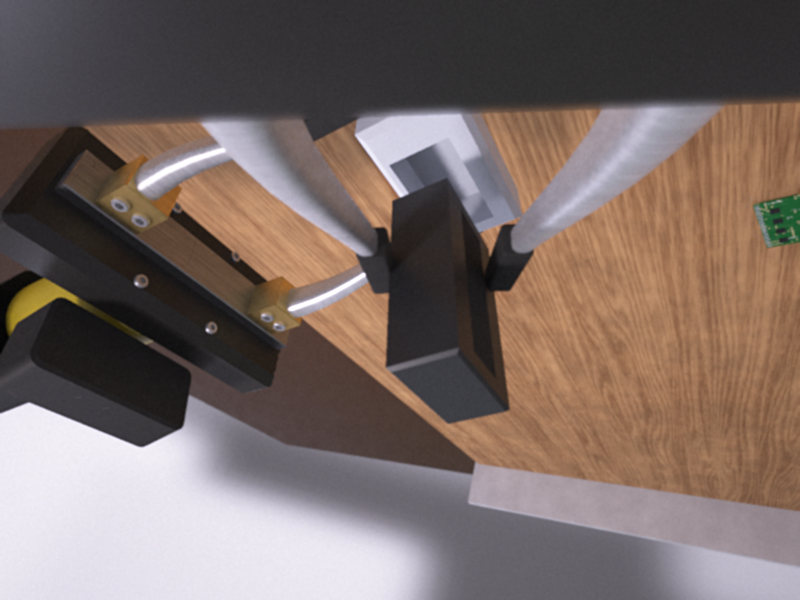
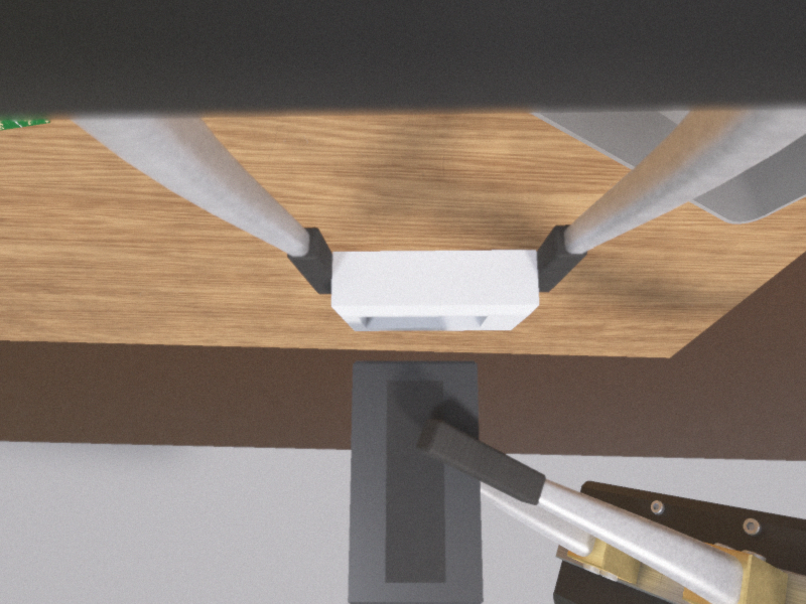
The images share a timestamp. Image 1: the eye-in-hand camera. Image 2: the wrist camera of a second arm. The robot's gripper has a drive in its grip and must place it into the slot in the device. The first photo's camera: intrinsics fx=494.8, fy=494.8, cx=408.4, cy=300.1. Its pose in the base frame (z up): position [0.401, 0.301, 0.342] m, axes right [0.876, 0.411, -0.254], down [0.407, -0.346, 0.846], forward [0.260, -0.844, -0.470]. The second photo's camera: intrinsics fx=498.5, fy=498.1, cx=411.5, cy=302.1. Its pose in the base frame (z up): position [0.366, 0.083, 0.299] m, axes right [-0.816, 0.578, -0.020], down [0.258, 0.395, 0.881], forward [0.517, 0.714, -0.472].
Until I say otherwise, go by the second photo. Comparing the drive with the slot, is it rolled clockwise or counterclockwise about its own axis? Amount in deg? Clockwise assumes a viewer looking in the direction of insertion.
clockwise, 1 degree

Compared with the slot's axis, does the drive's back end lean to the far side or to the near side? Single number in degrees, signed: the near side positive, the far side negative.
0

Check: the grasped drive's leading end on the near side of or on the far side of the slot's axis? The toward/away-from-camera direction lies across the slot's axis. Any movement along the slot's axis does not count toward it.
near side

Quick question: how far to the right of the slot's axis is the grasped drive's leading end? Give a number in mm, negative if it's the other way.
-2.3

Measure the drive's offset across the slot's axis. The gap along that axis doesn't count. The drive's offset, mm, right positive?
-2.3 mm

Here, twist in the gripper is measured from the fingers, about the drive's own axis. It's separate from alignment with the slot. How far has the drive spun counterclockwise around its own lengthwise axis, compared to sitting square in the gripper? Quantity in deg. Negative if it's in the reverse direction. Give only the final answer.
26

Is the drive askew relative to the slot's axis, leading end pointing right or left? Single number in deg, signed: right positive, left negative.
0
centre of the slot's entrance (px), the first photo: (443, 192)
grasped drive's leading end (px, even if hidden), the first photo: (442, 224)
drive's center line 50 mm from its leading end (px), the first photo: (450, 367)
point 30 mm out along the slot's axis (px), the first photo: (447, 263)
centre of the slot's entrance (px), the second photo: (422, 322)
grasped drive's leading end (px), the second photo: (414, 363)
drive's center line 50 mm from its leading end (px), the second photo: (415, 562)
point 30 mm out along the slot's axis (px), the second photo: (423, 433)
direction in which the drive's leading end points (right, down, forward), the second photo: [0.00, -0.98, 0.19]
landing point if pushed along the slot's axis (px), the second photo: (414, 321)
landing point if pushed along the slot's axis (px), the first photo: (441, 199)
